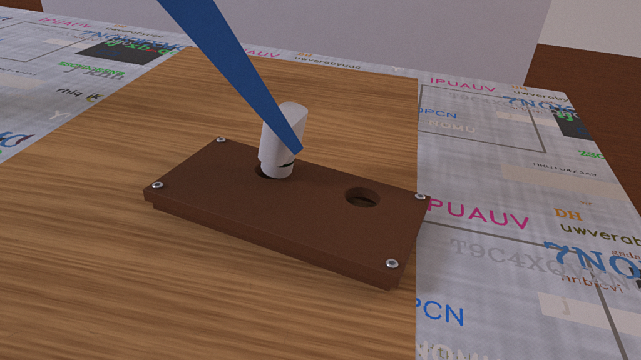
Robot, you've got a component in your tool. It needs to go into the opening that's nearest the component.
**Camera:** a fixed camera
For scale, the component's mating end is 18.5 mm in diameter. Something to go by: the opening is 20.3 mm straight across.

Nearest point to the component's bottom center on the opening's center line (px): (272, 164)
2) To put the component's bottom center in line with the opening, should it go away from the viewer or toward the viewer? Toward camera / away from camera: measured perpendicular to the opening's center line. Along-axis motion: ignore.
Away
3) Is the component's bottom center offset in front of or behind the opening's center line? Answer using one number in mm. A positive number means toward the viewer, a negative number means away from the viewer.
5.1
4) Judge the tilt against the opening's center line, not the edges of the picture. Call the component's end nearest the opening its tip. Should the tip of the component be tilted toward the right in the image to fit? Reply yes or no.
yes
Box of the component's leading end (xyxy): [261, 160, 291, 178]
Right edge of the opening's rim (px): (289, 170)
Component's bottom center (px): (276, 168)
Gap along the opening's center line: 3.6 mm
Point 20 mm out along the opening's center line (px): (273, 140)
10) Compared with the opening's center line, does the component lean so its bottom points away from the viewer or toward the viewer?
Away
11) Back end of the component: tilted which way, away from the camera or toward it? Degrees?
Toward the camera, 5°
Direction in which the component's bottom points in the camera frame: [-0.21, 0.77, 0.60]
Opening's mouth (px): (272, 169)
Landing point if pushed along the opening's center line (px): (276, 174)
